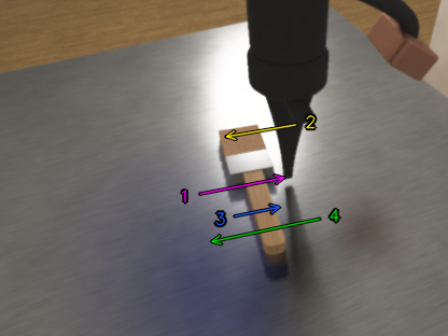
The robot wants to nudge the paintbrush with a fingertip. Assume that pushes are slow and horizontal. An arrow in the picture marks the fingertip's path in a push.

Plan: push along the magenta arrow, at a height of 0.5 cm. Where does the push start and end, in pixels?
From [199, 193] to [283, 177]

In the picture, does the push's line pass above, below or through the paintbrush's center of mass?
Below it

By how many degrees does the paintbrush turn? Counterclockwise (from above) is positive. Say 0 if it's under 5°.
32
